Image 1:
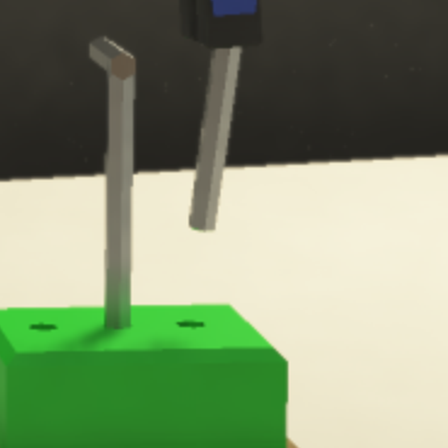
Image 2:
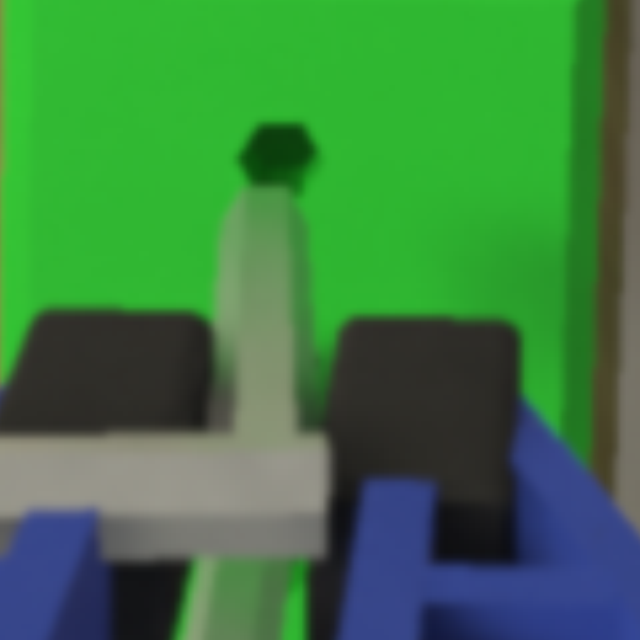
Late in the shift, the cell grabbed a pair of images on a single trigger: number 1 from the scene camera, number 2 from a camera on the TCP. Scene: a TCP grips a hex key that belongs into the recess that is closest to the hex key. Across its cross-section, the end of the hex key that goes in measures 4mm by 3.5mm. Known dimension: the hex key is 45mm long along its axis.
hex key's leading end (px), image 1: (201, 228)
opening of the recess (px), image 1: (190, 324)
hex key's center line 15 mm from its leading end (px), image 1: (215, 127)
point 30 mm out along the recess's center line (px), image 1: (194, 118)
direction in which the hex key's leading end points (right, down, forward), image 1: [-0.10, 0.97, 0.21]
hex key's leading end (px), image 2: (264, 222)
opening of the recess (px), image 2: (280, 159)
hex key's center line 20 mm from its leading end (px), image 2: (264, 327)
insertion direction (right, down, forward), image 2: [-0.06, -0.13, 0.99]
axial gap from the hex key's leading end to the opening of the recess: 14.0 mm
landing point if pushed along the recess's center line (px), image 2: (280, 135)
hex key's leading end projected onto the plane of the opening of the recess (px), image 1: (199, 324)

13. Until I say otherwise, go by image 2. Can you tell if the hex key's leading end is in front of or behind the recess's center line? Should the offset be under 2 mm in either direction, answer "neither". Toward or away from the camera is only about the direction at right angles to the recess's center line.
neither

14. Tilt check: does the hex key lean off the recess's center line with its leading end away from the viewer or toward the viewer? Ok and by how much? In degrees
7 deg away

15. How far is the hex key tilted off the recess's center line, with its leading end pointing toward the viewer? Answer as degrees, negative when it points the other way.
-7

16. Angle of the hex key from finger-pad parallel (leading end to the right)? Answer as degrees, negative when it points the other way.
-5

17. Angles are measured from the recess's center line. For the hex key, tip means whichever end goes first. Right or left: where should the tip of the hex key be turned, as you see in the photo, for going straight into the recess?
right

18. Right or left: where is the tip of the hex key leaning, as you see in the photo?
left

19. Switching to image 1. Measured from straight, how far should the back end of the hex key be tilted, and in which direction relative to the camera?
2°, away from the camera
